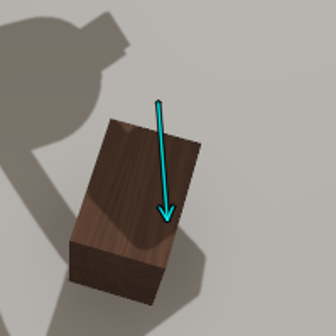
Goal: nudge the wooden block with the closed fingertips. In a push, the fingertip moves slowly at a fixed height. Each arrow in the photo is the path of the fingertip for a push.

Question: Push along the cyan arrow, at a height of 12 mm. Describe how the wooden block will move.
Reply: It slides, and turns clockwise by about 25° (seen from above).
